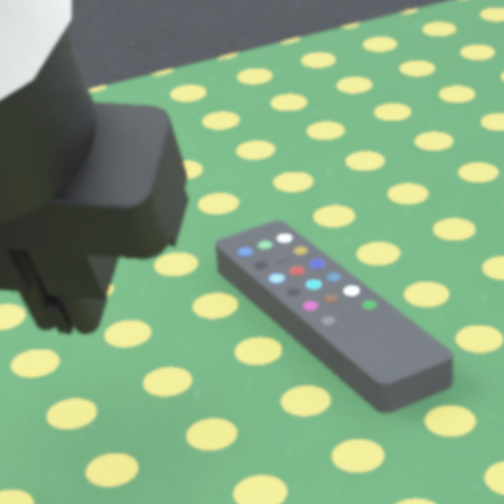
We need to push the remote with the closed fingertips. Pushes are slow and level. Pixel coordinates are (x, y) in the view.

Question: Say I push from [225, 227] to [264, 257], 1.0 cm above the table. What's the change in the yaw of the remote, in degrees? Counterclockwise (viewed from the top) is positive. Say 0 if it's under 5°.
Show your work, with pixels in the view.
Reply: In the view, it goes mostly right.
The center of mass is at [327, 309].
The push's line passes through the center of mass.
Pushing right, through the center of mass, slides it with almost no turn.
Answer: 0
